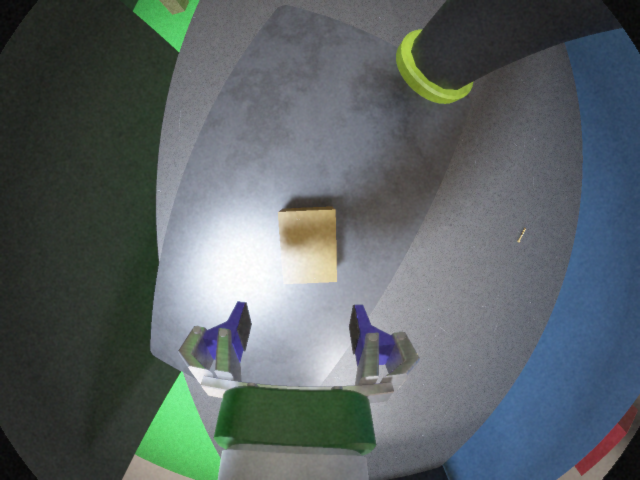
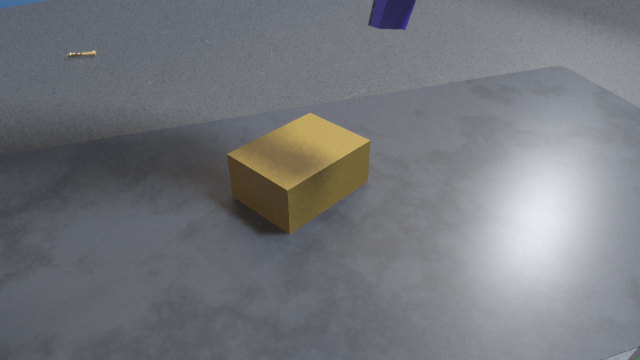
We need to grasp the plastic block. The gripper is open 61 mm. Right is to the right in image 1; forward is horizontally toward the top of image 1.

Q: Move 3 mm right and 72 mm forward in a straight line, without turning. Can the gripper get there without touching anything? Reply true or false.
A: true
